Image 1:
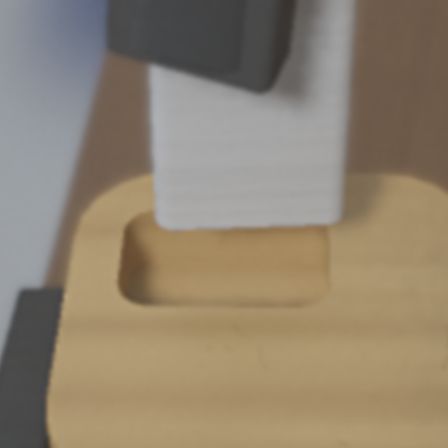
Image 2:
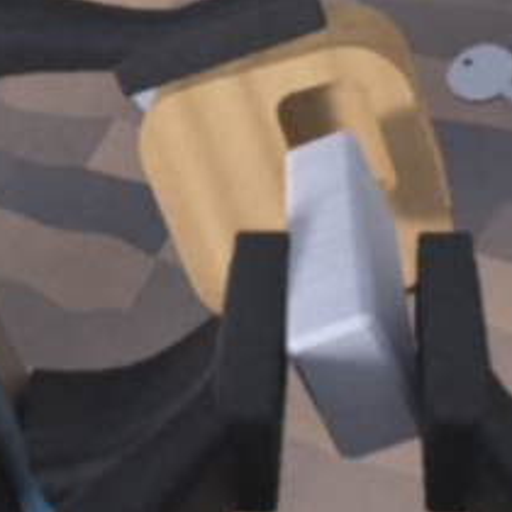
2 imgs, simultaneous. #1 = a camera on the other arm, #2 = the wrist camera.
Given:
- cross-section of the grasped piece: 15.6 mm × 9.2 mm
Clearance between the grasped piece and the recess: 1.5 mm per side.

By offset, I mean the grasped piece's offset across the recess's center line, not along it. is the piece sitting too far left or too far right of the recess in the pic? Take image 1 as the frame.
too far right
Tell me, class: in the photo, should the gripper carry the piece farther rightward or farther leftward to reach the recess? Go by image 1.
It should carry it farther leftward.
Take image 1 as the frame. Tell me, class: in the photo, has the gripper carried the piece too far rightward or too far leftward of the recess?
It has carried it too far rightward.
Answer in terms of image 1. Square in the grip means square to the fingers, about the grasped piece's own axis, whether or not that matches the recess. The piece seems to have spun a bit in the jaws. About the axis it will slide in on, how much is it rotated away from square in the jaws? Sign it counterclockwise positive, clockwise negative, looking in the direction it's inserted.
22.2°
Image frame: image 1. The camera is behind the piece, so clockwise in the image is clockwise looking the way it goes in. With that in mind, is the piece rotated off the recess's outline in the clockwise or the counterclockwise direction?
It's rotated off in the counterclockwise direction.
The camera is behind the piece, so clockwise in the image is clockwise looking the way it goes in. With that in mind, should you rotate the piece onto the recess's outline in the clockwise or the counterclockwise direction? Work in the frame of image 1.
Rotate it in the clockwise direction.
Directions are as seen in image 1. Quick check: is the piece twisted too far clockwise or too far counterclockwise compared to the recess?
counterclockwise
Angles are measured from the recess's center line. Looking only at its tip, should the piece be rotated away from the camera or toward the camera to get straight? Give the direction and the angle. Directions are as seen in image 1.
Away from the camera, 2.4°
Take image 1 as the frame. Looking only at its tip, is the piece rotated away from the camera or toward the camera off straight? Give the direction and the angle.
Toward the camera, 2.4°
